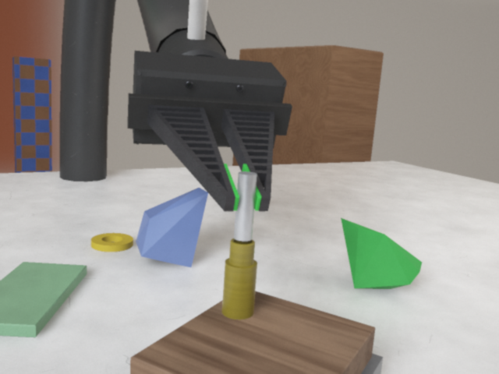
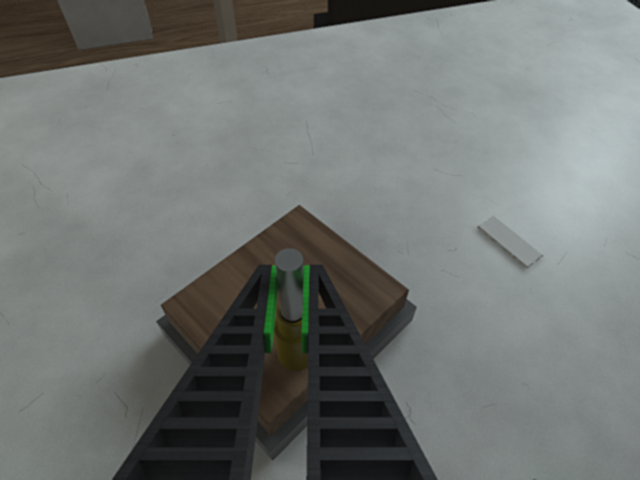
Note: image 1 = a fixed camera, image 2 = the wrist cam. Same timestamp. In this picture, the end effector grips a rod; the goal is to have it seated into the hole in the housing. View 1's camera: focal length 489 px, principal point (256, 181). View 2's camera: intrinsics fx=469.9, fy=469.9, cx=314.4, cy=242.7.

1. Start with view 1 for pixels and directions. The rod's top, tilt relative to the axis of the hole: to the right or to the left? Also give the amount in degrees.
0.0°
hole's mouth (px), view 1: (242, 241)
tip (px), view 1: (243, 238)
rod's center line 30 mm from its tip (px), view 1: (247, 180)
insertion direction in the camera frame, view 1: [-0.07, 0.98, 0.19]
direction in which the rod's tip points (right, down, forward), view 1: [-0.07, 0.98, 0.19]
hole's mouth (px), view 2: (293, 311)
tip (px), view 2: (292, 309)
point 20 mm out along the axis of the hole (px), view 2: (290, 283)
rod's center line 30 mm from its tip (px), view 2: (289, 265)
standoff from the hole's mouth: 1.5 mm
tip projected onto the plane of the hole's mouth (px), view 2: (292, 311)
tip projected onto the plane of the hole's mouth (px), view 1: (242, 241)
